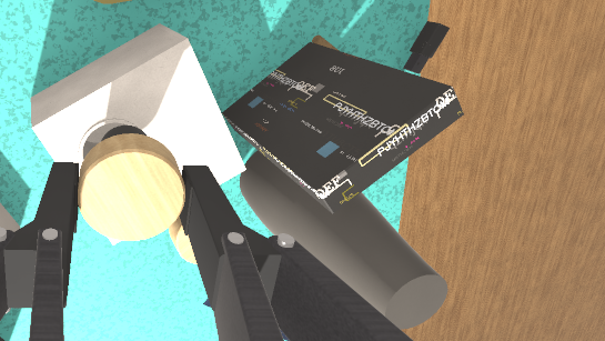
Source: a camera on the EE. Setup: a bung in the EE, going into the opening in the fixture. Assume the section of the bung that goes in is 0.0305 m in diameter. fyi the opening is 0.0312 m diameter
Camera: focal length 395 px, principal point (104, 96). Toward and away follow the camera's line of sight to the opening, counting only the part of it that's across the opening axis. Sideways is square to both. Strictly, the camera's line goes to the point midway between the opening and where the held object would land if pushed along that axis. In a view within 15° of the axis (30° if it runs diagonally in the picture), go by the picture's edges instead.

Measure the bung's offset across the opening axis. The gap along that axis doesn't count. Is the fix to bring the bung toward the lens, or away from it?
Away from the lens, 3 mm.

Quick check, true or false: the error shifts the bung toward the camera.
True

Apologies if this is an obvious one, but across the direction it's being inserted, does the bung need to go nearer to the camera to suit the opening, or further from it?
further

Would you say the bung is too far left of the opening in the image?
No

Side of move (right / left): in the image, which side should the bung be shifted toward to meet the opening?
Left

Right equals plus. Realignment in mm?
-6 mm

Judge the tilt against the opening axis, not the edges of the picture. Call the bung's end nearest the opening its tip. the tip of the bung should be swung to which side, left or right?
left

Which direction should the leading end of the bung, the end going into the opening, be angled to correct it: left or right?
left

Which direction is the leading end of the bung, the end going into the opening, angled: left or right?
right
